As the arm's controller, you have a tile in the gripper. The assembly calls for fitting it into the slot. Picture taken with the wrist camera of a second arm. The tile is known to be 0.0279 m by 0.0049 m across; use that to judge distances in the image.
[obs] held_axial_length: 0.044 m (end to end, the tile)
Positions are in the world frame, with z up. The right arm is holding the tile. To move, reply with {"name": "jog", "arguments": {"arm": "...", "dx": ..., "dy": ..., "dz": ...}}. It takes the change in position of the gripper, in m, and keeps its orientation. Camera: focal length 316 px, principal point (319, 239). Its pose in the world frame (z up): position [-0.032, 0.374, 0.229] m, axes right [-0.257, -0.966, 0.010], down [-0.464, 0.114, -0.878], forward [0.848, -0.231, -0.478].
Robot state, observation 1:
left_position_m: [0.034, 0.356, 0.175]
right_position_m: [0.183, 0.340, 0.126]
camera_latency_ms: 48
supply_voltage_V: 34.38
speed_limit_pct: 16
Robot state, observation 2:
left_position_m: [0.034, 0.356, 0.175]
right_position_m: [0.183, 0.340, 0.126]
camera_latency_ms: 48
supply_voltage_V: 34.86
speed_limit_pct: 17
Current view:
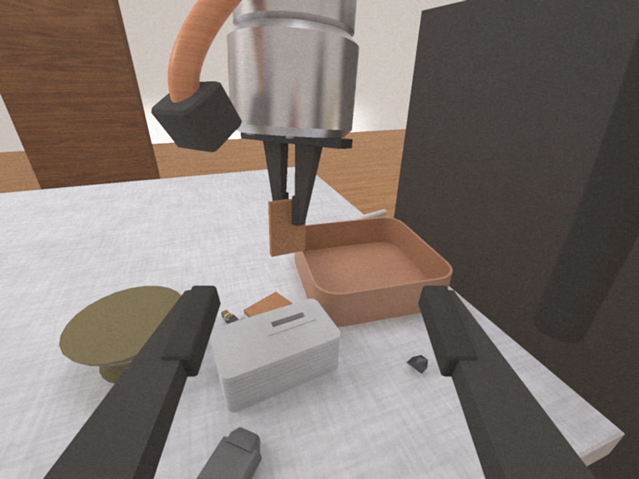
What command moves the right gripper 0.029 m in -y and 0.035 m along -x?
{"name": "jog", "arguments": {"arm": "right", "dx": -0.035, "dy": -0.029, "dz": 0.000}}

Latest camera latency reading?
48 ms

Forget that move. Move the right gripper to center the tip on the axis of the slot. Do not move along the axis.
{"name": "jog", "arguments": {"arm": "right", "dx": -0.011, "dy": 0.003, "dz": 0.000}}
